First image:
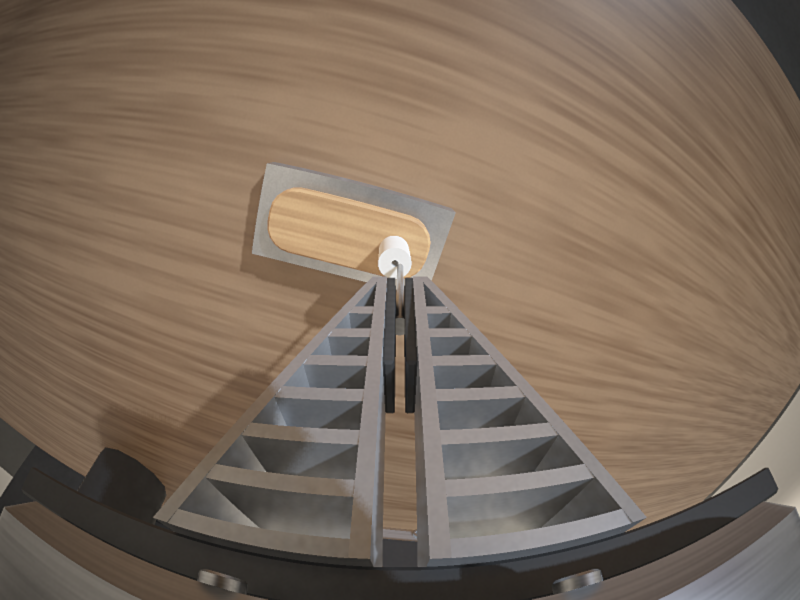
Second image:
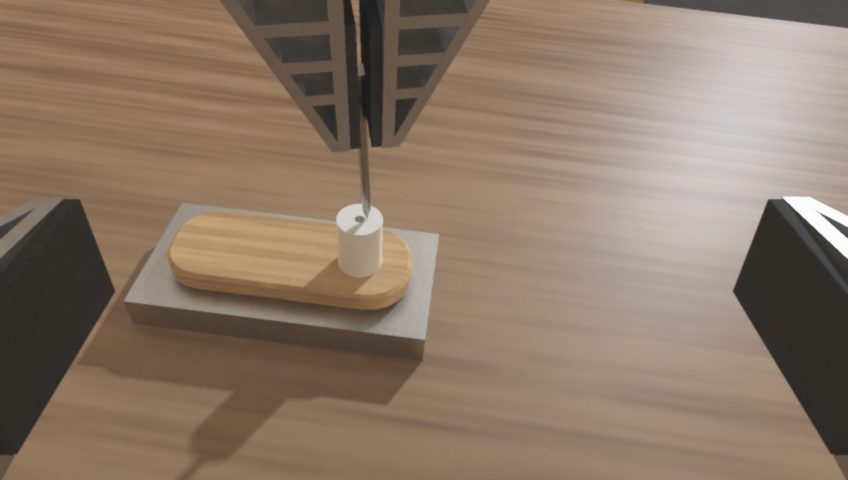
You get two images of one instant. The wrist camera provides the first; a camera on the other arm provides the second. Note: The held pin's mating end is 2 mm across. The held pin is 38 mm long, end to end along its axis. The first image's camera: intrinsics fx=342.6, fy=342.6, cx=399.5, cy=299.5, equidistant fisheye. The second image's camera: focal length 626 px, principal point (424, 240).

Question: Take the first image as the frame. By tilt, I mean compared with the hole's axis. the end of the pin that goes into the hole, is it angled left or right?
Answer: right
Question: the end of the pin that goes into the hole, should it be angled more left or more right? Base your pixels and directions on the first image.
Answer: left
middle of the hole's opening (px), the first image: (394, 263)
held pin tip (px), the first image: (400, 263)
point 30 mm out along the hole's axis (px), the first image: (398, 307)
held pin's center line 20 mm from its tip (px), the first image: (400, 291)
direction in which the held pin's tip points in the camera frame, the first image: [0.00, -0.46, 0.89]
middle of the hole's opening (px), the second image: (359, 219)
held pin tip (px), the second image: (367, 217)
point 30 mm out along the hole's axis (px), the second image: (358, 105)
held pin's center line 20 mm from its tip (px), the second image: (363, 147)
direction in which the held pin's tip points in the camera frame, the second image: [-0.02, 0.70, 0.72]
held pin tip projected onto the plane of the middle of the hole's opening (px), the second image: (367, 218)
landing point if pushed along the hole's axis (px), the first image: (400, 263)
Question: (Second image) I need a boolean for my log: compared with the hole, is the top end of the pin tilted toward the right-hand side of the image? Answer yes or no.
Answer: no
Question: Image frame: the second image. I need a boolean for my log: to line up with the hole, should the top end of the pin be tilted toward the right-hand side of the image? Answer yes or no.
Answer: yes
